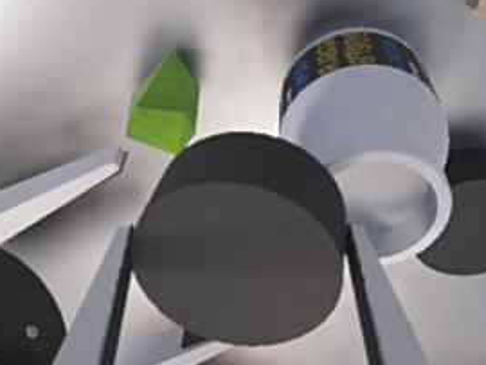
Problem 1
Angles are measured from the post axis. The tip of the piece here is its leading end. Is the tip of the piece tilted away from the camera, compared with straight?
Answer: Yes
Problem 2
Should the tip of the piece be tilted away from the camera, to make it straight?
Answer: No
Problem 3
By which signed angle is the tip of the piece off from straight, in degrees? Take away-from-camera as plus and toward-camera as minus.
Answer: +3.0°
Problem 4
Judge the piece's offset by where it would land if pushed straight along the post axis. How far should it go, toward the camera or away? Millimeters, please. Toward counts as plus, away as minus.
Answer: -11.3 mm
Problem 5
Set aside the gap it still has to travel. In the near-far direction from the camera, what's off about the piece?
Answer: It's too near the camera.
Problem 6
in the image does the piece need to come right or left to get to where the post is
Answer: right
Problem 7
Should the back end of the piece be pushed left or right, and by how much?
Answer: Right, 5.8°
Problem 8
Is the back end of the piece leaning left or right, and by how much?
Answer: Left, 5.8°
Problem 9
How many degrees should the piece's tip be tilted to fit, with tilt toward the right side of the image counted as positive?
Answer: -5.8°
